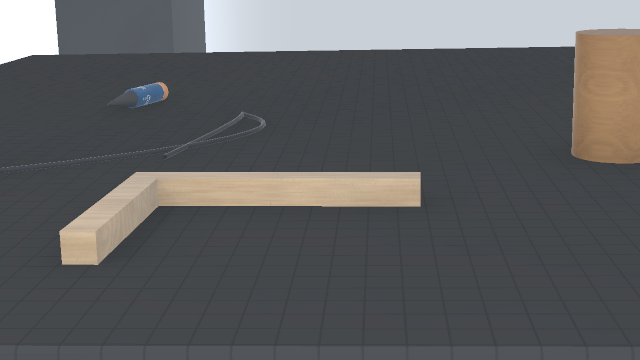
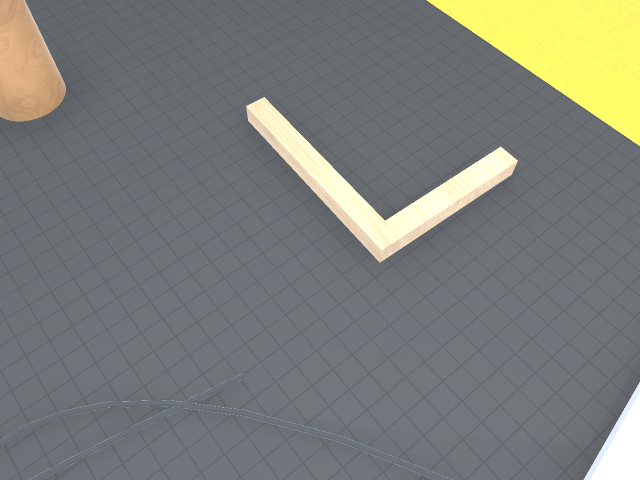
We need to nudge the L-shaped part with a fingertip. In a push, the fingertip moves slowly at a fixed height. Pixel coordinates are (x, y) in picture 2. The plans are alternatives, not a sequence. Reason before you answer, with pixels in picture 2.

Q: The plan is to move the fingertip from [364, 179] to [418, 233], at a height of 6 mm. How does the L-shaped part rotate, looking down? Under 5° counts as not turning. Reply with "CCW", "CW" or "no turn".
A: Center of mass: [371, 182]
Looking along the push, its line passes 1 mm right of the center of mass.
That leaves almost no lever to turn it.
Answer: no turn

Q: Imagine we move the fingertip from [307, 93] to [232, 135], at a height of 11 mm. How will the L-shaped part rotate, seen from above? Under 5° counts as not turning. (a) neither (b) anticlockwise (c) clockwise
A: Center of mass: [371, 182]
Looking along the push, its line passes 98 mm right of the center of mass.
Pushing on the right turns it counterclockwise.
Answer: b

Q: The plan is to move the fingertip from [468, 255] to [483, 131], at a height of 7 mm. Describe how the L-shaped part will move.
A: Center of mass: [371, 182]
Looking along the push, its line passes 75 mm right of the center of mass.
Pushing on the right turns it counterclockwise.
Answer: It slides, and turns counterclockwise by about 20° (seen from above).

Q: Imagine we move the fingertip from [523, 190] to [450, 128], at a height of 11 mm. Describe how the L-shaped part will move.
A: Center of mass: [371, 182]
Looking along the push, its line passes 81 mm right of the center of mass.
Pushing on the right turns it counterclockwise.
Answer: It slides, and turns counterclockwise by about 30° (seen from above).

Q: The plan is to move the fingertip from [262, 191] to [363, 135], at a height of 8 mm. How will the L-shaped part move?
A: Center of mass: [371, 182]
Looking along the push, its line passes 39 mm left of the center of mass.
Pushing on the left turns it clockwise.
Answer: It slides, and turns clockwise by about 35° (seen from above).
